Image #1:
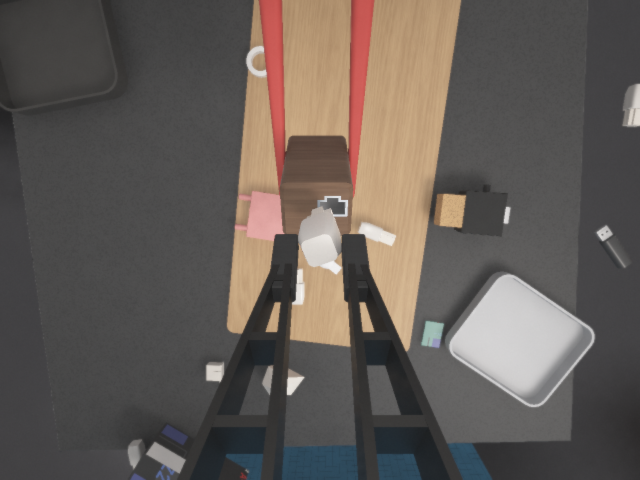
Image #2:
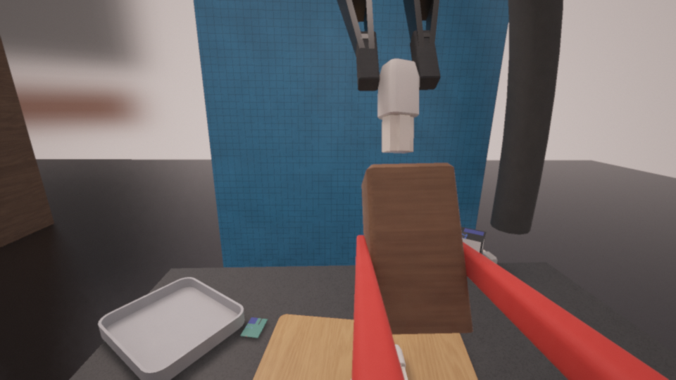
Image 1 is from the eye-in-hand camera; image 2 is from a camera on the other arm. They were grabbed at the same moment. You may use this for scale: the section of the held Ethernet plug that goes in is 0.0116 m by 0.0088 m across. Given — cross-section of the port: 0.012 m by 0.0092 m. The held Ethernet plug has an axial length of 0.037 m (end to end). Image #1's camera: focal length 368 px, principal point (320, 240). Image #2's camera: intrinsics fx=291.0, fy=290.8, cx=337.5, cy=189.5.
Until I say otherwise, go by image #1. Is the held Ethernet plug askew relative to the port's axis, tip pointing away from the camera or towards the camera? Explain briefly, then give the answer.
If it were straight, the held Ethernet plug would be seen about 33° from end-on
It's seen about 18° from end-on
Its back end leans 33 - 18 = 15° towards the camera, so its tip points away from the camera
Answer: Away

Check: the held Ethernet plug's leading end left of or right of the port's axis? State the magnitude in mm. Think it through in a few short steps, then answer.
Tip at (321, 218), port at (332, 208)
Gap along the axis ≈ 8.8 mm
Pushed straight in, it lands at (321, 208)
Its miss has a component of 11.3 px left
Scale that way ≈ 2.1 px/mm
Offset = 11.3 / 2.1 = 5.4 mm
Answer: Left, 5.4 mm

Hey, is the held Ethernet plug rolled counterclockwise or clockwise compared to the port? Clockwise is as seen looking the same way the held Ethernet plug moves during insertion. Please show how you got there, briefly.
Across its tip, its midline runs from (309, 222) to (333, 214)
Matched to the port, that would run from (308, 218) to (334, 218)
So it's rolled about 21° counterclockwise
Answer: Counterclockwise

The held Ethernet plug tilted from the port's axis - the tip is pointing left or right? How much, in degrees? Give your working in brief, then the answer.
Tip at (321, 218)
30 mm back along its center line: (319, 243)
If it were straight, that would be at (321, 260)
The difference has a component of 1.0 px left
At about 2.58 px/mm, that's 1.0 / 2.58 = 0.4 mm
Its back end leans asin(0.4 / 30) = 1° that way, so its tip points right
Answer: Right, 1°
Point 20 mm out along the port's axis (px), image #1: (333, 232)
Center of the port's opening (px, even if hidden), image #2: (386, 171)
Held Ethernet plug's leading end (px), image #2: (397, 152)
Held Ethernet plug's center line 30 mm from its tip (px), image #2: (398, 82)
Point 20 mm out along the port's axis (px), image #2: (383, 128)
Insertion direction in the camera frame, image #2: [0.02, 0.97, -0.23]
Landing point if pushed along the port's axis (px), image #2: (398, 171)
